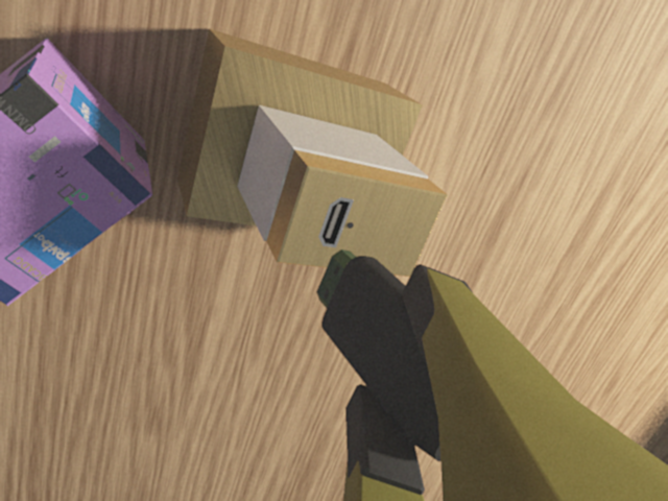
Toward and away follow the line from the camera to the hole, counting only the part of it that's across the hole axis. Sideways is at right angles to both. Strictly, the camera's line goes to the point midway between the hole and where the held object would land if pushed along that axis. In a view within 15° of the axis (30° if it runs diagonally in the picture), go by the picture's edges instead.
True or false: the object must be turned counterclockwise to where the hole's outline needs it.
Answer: True
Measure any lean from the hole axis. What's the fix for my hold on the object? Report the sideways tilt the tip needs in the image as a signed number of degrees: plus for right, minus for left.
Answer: 7°
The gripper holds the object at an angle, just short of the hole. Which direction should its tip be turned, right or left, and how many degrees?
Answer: Right, 7 degrees
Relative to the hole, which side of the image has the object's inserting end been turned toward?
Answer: Left
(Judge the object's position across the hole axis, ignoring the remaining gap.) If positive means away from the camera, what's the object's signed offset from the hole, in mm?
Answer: -9.5 mm
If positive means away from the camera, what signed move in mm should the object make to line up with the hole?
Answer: +9.5 mm
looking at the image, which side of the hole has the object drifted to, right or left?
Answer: left
